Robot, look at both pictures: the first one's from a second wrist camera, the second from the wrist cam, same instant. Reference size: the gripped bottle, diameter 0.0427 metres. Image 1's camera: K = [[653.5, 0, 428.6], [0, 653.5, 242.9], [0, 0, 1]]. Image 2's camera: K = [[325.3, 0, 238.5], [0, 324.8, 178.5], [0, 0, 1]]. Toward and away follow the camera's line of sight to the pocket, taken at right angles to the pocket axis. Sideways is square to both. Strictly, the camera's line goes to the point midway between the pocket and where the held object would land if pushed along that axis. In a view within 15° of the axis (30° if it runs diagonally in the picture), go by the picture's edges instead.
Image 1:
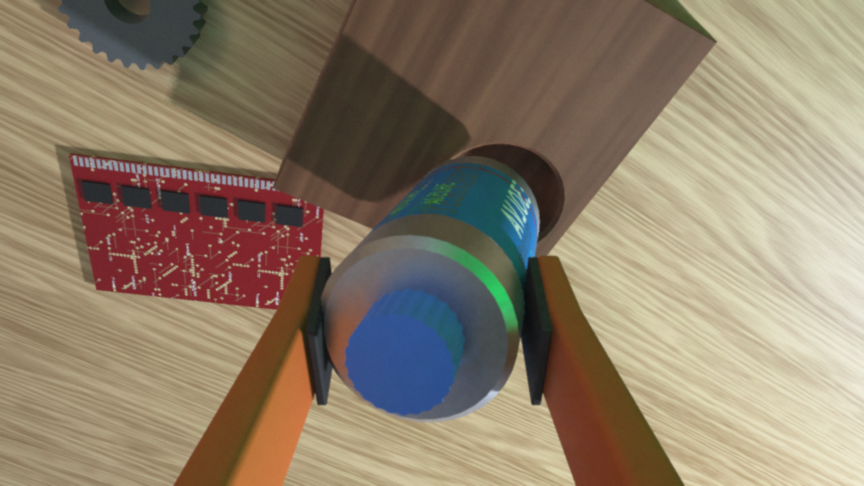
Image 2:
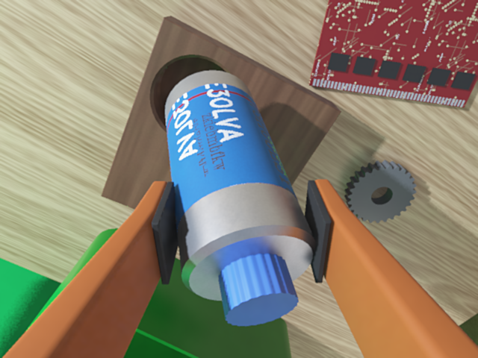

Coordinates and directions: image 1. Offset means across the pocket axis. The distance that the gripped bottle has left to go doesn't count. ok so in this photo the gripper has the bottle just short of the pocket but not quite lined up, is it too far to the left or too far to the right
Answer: too far to the left
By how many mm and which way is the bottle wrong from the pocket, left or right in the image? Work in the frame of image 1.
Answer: 7.8 mm left
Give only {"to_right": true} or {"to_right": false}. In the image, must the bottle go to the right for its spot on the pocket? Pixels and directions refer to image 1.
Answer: {"to_right": true}
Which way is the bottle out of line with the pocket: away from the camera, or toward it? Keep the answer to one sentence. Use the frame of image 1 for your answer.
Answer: It is out of line toward the camera.
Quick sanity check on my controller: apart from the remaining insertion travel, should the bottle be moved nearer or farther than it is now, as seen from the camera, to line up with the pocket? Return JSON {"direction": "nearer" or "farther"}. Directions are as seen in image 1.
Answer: {"direction": "farther"}
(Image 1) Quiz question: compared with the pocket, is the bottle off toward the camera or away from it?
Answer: Toward it
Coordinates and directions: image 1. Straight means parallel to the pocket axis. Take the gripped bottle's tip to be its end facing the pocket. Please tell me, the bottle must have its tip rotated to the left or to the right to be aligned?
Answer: To the left.
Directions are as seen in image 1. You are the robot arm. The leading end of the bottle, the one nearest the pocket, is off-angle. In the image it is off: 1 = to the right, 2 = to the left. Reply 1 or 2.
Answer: 1
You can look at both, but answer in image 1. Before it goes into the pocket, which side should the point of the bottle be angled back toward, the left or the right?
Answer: It should be angled back toward the left.
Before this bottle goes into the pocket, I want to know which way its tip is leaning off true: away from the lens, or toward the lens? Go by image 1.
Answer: Away from the lens
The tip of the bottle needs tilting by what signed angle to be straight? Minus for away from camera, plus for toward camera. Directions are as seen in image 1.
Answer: +20°
